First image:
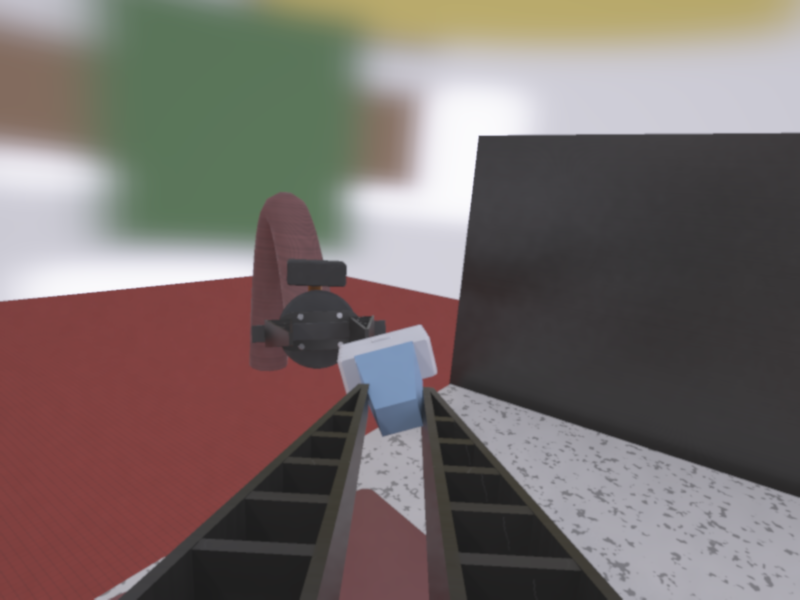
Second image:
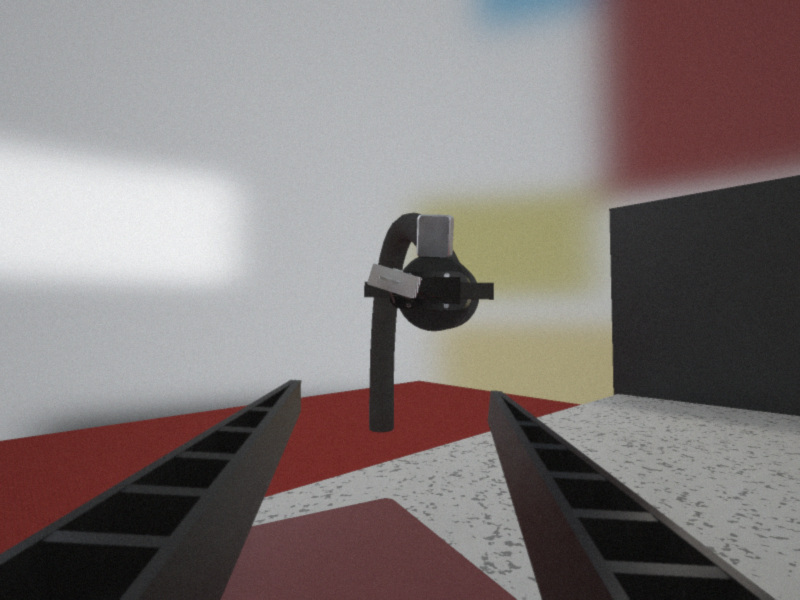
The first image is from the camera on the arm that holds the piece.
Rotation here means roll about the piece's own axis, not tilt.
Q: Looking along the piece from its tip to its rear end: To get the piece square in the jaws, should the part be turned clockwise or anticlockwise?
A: anticlockwise

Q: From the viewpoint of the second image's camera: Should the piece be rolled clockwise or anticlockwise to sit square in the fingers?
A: anticlockwise

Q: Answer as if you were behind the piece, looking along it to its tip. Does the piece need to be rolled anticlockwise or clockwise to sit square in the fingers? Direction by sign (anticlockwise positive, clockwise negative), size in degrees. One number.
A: -16.7
